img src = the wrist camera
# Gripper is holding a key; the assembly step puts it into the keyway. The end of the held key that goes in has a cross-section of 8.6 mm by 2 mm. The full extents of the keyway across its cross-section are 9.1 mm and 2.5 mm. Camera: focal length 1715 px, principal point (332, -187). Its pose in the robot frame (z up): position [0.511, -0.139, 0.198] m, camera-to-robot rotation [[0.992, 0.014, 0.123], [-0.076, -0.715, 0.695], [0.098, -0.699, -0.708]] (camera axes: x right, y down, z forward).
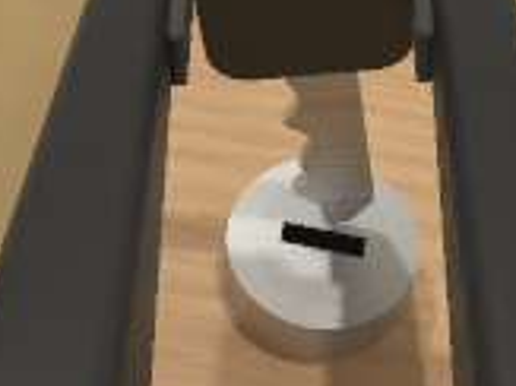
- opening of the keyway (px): (323, 239)
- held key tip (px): (336, 215)
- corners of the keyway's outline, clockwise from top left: (283, 221), (366, 238), (363, 258), (279, 241)
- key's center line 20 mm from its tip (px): (316, 84)
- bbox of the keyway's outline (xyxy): [279, 221, 366, 258]
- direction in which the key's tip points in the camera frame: [0.10, 0.80, 0.60]
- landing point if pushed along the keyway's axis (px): (335, 224)
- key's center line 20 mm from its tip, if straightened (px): (357, 107)
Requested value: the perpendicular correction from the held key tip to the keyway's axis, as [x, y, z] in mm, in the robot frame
[-1.4, -1.8, 0.0]
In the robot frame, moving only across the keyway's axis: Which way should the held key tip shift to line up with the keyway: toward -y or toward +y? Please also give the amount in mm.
1.8 mm -y
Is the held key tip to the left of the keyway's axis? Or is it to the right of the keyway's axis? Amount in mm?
1.0 mm right
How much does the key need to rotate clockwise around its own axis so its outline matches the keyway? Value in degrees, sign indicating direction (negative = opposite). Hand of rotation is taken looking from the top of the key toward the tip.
10.2
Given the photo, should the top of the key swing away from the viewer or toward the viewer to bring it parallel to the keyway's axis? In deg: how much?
6.7° toward
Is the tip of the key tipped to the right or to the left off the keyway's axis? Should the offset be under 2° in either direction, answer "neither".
right
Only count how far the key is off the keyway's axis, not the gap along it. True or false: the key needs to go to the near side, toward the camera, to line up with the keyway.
True
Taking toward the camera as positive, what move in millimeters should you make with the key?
2.1 mm
